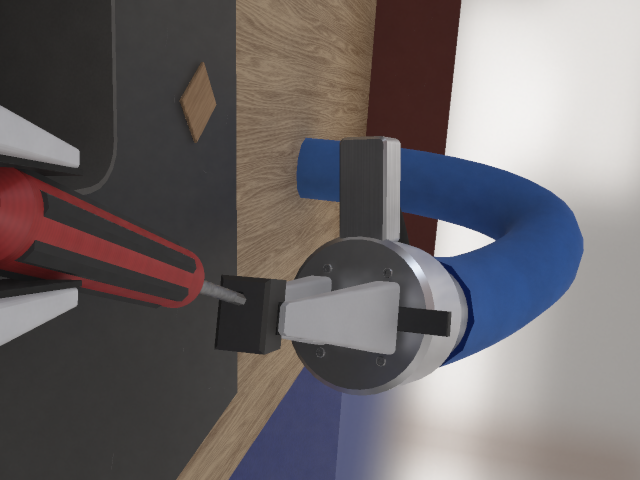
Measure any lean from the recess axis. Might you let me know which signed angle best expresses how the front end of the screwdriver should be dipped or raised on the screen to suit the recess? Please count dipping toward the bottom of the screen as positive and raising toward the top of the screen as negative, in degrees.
-7°
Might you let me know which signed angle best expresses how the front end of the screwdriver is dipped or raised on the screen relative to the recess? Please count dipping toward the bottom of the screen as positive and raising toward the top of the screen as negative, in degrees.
+7°
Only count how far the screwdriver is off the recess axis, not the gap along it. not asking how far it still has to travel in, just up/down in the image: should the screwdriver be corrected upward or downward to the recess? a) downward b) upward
b
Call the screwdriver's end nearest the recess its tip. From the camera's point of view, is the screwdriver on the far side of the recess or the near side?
The near side
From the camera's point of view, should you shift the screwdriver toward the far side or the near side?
The far side
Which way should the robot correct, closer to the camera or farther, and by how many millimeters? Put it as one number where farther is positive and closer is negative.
+5.2 mm
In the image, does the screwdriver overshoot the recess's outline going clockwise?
No.
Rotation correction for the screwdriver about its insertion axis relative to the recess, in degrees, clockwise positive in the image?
+13
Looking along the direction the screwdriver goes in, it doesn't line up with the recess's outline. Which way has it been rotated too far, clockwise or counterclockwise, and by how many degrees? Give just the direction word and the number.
counterclockwise 13
